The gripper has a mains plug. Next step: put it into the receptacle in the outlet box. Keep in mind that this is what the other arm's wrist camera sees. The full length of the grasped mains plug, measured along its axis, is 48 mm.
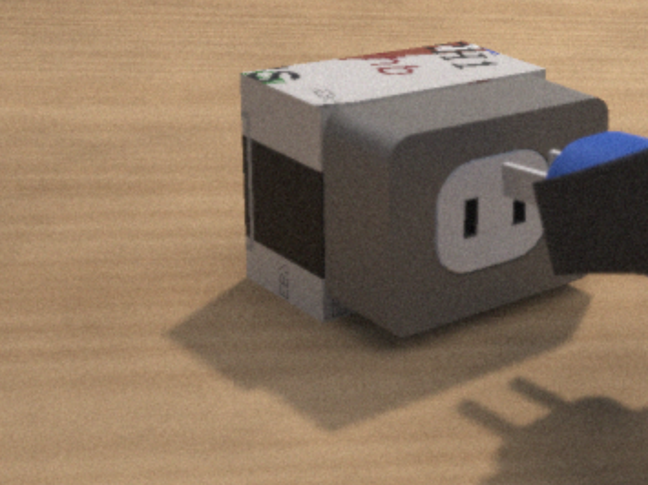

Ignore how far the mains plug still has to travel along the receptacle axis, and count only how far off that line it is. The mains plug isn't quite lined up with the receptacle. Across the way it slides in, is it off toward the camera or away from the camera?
toward

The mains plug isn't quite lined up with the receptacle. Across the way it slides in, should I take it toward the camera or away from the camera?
away

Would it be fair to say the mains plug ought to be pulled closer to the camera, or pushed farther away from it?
pushed

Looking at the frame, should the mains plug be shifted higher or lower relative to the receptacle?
Lower

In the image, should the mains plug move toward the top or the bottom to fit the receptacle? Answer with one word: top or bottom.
bottom

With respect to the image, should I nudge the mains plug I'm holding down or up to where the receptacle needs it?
down

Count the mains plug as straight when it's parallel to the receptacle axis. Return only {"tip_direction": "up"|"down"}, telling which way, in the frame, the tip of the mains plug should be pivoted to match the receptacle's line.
{"tip_direction": "up"}

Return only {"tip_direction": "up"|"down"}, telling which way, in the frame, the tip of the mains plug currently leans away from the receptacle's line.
{"tip_direction": "down"}

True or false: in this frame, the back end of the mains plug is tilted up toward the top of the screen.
True
